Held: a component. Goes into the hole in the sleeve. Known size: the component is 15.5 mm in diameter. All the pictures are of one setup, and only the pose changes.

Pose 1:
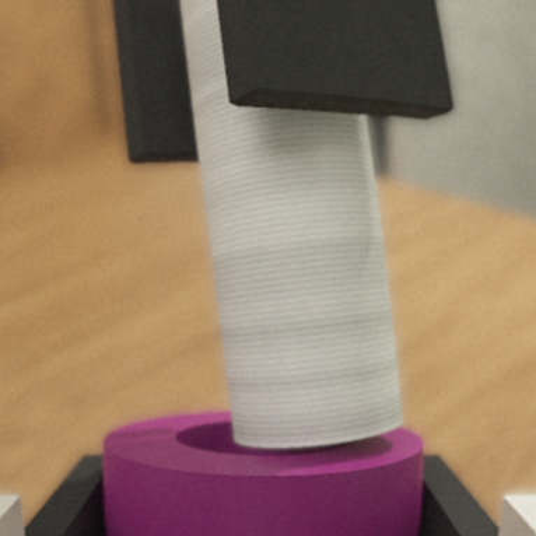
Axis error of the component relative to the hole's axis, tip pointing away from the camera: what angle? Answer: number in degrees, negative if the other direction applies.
-1
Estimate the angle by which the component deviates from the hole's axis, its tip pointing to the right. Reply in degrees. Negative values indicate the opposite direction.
7
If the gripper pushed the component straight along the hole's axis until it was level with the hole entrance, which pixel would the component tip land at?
(318, 441)
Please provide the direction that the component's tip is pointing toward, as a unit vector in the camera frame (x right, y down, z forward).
[0.12, 0.98, 0.16]

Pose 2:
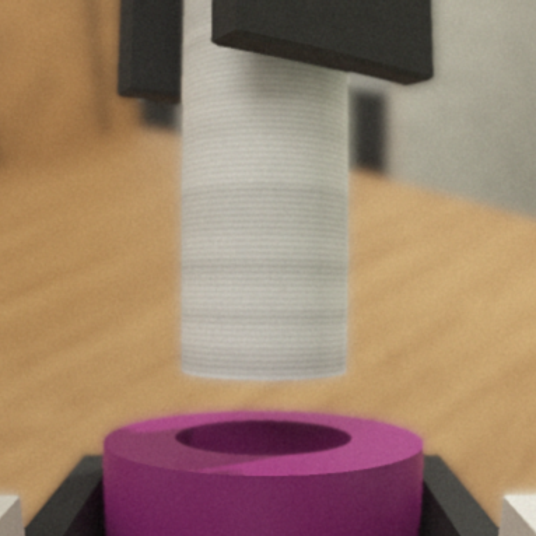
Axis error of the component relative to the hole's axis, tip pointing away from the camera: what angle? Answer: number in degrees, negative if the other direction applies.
0
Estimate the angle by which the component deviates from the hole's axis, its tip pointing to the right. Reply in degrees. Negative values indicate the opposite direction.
0
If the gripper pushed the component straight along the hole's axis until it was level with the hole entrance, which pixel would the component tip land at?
(263, 435)
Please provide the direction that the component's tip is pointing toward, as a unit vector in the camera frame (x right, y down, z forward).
[-0.01, 0.98, 0.19]

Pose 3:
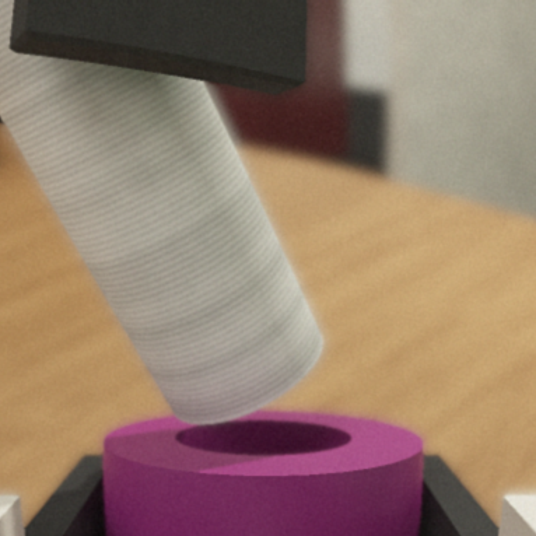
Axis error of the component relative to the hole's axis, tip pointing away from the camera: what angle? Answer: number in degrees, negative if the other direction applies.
23
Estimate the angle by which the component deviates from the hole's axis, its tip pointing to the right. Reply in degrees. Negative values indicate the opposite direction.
24
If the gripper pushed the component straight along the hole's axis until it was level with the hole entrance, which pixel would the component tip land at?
(245, 438)
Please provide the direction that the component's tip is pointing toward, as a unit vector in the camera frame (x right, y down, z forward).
[0.40, 0.76, 0.51]

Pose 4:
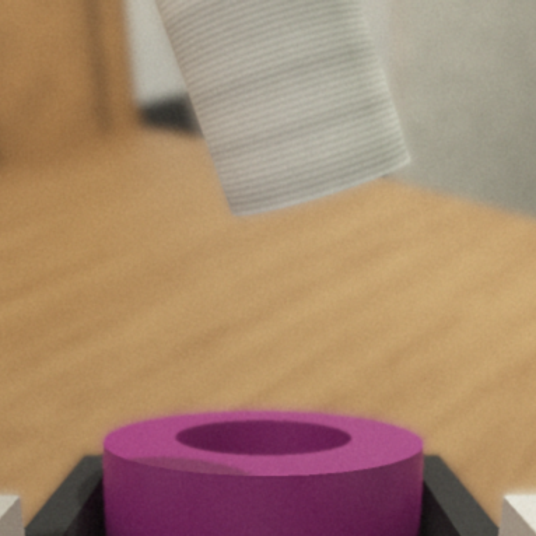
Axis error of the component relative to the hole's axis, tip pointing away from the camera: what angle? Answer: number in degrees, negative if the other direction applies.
14
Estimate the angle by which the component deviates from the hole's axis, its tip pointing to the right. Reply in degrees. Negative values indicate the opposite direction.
18
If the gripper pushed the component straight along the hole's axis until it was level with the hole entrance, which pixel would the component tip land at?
(317, 454)
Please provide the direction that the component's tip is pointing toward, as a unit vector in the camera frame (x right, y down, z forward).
[0.32, 0.86, 0.39]

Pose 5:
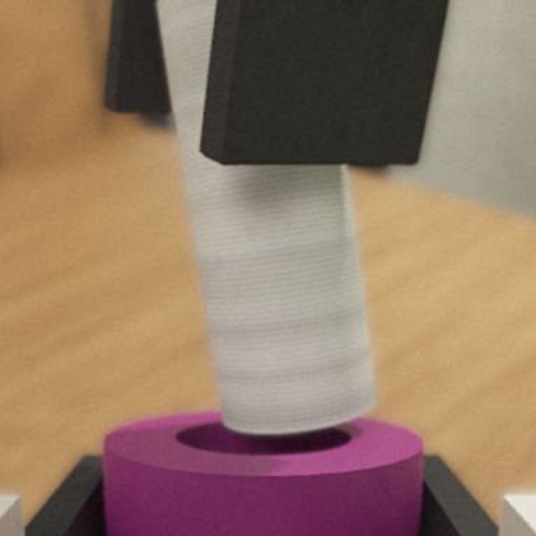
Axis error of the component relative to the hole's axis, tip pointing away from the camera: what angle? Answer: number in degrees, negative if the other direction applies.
6
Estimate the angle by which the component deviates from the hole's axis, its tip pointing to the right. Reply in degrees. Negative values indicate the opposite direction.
9
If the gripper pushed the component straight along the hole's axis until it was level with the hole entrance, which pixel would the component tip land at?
(298, 427)
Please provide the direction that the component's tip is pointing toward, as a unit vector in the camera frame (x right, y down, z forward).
[0.14, 0.95, 0.28]

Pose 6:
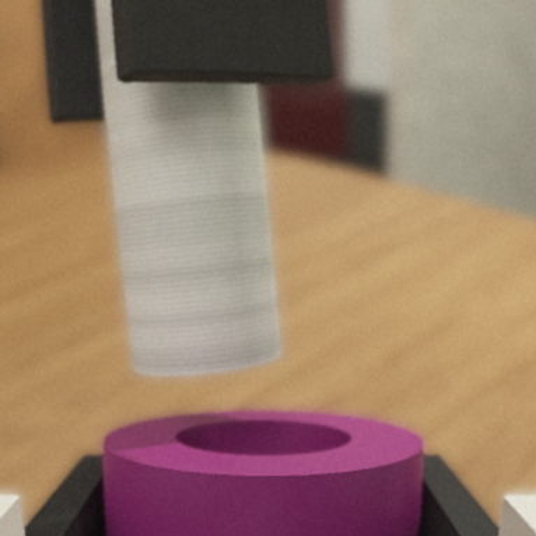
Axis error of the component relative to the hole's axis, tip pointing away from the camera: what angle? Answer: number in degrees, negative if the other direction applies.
4
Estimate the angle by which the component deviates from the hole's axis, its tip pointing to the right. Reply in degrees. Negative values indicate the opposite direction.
6
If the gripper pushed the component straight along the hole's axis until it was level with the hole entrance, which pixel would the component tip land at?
(207, 421)
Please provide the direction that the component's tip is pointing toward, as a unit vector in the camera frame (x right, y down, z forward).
[0.09, 0.96, 0.26]

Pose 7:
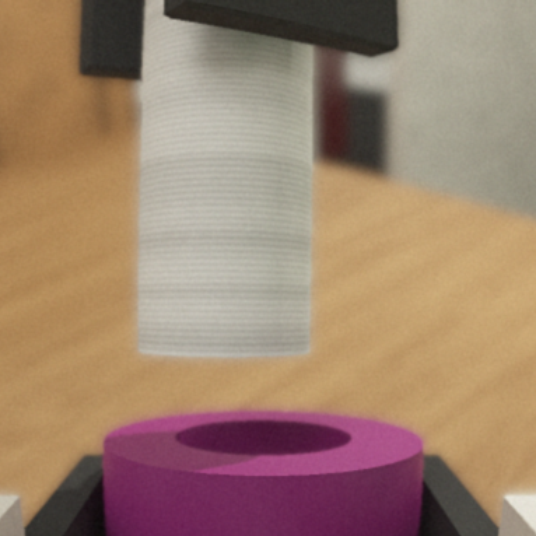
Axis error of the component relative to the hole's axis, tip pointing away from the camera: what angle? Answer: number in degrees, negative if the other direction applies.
-1
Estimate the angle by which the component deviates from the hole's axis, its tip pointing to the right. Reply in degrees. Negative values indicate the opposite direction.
0
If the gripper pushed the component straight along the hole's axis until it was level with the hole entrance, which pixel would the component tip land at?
(223, 441)
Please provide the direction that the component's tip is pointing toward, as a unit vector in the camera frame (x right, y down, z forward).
[-0.01, 0.99, 0.16]
